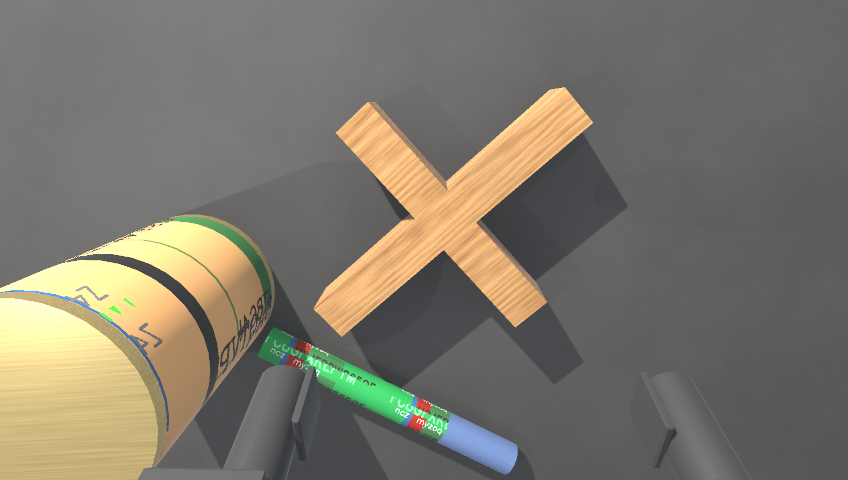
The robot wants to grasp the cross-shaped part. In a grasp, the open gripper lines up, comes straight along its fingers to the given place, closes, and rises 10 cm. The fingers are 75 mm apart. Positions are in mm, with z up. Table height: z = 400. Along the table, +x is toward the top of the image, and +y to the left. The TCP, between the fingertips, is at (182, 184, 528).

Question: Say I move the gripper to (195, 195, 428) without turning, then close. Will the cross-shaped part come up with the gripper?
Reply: No

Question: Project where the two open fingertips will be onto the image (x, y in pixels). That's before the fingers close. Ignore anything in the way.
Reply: (345, 230) and (522, 232)
